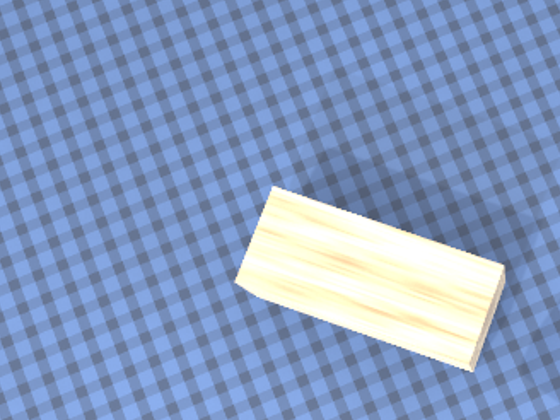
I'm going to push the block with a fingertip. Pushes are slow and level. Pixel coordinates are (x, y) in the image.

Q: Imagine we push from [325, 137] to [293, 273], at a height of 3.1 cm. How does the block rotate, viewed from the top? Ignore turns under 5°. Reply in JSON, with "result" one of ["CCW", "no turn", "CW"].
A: {"result": "CCW"}
